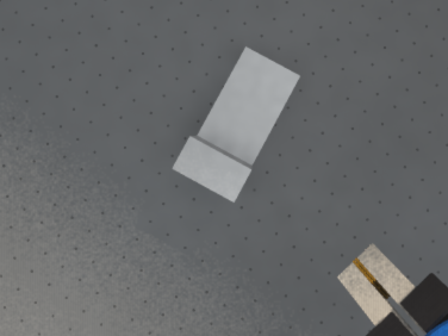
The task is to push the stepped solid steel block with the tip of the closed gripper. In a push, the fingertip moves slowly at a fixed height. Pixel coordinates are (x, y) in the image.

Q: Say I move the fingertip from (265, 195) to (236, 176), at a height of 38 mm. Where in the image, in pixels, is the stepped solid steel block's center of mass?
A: (229, 140)

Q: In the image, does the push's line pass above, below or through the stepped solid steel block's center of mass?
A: Below it

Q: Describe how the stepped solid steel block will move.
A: It slides, and turns clockwise by about 15° (seen from above).
